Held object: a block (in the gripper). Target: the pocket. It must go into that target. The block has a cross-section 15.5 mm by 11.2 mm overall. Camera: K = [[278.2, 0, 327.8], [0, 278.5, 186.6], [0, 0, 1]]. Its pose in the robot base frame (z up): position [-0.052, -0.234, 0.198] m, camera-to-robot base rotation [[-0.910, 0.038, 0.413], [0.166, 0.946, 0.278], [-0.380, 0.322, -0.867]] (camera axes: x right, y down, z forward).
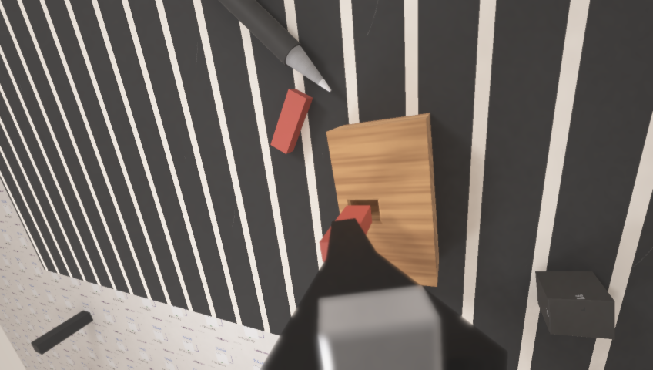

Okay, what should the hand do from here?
Swing the block's rear end 2 deg left, pivoting on its leading end. Move the block 3 mm down in the image. Then guide it straight in.
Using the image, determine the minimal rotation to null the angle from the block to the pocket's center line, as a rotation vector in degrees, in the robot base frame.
[0, 2, 0]
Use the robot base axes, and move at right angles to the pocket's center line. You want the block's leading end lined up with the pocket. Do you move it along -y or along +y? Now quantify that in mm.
3 mm +y
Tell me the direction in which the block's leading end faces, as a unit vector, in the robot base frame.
[0.04, -0.01, -1.00]
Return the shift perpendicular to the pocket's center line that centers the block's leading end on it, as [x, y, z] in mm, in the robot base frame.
[-0.2, 3.1, 0.0]
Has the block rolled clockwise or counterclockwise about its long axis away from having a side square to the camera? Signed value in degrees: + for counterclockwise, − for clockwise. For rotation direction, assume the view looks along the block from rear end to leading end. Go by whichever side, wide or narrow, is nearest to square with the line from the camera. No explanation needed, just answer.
34
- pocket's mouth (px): (364, 211)
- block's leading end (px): (359, 213)
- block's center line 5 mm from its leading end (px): (357, 217)
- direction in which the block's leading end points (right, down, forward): [0.34, -0.33, 0.88]
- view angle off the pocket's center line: 29 deg
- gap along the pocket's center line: 11 mm
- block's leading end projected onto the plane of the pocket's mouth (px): (363, 207)
